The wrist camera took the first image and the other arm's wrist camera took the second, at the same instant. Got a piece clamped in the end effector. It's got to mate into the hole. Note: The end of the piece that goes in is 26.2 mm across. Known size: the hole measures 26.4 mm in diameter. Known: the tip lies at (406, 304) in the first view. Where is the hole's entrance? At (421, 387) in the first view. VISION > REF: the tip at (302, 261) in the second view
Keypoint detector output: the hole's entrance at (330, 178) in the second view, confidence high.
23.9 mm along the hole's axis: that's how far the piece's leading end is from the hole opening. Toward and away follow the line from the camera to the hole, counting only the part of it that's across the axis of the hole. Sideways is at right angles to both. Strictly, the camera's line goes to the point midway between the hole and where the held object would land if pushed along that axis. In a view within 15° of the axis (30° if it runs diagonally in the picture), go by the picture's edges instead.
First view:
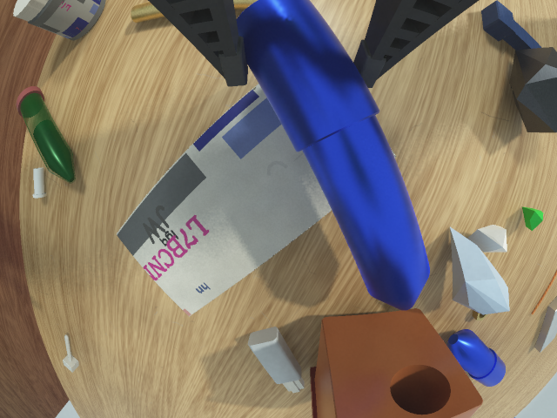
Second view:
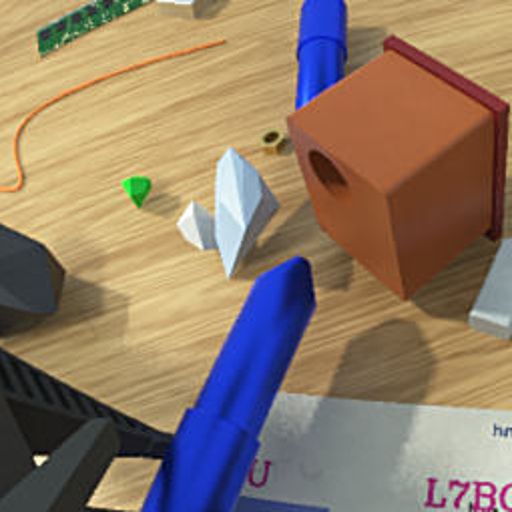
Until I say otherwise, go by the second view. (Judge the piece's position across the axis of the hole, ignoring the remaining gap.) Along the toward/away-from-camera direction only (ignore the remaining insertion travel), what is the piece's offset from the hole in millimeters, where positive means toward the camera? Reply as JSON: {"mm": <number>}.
{"mm": -21}
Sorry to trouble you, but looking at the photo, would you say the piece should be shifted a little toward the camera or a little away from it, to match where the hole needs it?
toward
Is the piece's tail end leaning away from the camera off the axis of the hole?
No
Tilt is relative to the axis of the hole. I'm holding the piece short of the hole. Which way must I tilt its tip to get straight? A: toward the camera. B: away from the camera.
A
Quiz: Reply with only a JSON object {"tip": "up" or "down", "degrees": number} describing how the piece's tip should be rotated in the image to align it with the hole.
{"tip": "down", "degrees": 21.1}
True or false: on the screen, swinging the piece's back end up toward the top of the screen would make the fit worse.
False
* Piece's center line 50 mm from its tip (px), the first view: (368, 197)
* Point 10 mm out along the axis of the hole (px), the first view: (430, 372)
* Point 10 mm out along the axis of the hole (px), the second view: (309, 193)
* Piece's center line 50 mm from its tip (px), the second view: (249, 370)
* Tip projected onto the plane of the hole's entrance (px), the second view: (346, 225)
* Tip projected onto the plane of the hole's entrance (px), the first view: (393, 344)
